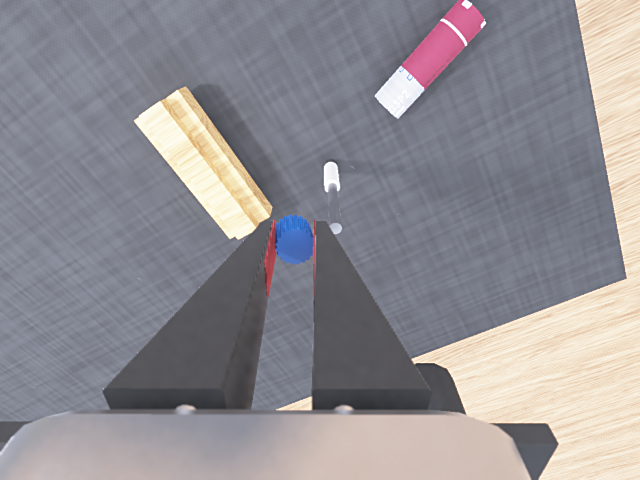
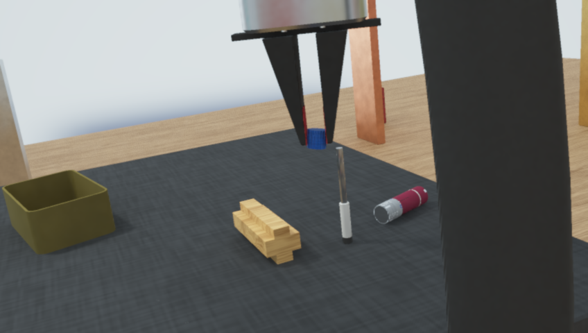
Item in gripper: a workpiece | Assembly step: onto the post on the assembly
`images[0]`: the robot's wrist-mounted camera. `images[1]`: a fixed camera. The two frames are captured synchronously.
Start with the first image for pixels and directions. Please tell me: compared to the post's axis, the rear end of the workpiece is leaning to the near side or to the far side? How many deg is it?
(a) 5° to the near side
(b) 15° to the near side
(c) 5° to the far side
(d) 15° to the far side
a
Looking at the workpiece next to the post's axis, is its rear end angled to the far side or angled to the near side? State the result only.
near side
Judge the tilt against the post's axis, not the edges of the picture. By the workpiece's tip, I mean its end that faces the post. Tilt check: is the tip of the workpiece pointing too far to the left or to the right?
left
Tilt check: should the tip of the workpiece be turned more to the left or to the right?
right
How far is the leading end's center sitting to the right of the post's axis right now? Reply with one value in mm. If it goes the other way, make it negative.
-21
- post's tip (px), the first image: [335, 228]
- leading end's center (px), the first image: [292, 231]
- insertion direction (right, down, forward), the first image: [0.00, -0.50, 0.87]
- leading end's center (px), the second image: [316, 147]
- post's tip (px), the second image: [339, 147]
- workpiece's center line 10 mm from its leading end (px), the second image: [316, 137]
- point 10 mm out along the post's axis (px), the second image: [338, 137]
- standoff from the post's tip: 2 mm
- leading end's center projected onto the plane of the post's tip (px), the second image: [316, 149]
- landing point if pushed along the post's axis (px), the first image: [292, 229]
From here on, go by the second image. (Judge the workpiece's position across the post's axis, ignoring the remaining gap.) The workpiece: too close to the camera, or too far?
Too far
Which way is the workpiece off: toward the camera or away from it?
Away from the camera, 1 mm.
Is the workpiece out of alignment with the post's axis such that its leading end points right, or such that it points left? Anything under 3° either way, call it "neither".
left
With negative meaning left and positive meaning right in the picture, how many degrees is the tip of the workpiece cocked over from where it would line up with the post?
-9°
